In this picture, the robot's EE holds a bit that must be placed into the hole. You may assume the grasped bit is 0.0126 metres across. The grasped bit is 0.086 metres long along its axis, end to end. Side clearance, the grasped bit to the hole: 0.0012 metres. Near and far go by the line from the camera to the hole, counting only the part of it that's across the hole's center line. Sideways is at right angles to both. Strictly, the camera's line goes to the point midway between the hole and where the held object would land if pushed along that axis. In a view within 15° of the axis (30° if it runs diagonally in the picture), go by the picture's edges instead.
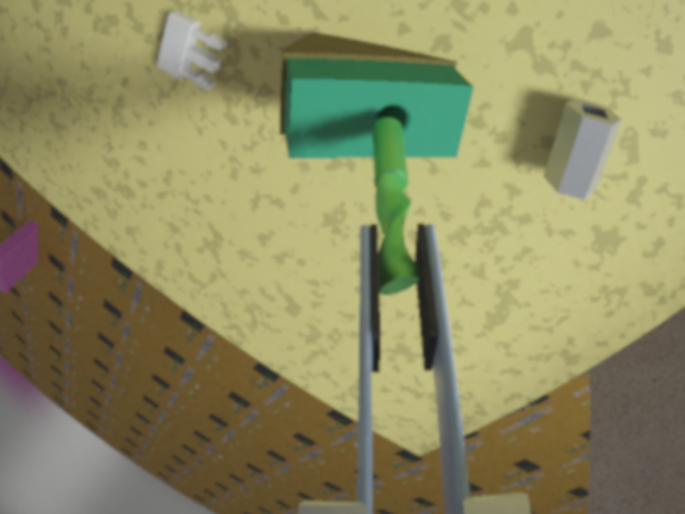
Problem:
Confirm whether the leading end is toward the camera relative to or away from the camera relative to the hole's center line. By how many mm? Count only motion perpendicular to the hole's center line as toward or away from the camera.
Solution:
3.1 mm toward
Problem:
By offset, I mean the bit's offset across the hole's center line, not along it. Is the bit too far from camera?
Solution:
No
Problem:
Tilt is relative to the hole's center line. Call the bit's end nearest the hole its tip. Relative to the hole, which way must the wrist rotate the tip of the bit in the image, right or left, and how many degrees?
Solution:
Left, 12 degrees
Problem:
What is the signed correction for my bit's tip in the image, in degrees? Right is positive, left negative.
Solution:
-12°
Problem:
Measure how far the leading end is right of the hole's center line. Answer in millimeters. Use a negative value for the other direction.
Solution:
-3.3
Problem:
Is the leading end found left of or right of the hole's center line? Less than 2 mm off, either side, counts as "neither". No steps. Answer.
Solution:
Left
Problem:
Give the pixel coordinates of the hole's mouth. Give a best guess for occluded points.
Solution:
x=391, y=121
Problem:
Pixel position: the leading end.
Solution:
x=387, y=129
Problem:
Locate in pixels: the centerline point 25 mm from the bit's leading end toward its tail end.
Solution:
x=390, y=162
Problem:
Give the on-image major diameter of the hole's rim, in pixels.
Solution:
34
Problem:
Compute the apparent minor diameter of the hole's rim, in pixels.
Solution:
29
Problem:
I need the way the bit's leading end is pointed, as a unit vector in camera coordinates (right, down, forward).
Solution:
[0.01, -0.65, 0.76]
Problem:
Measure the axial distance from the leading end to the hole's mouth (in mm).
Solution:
9.0
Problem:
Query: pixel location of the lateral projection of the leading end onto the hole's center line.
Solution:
x=397, y=130
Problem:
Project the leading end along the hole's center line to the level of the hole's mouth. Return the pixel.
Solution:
x=382, y=119
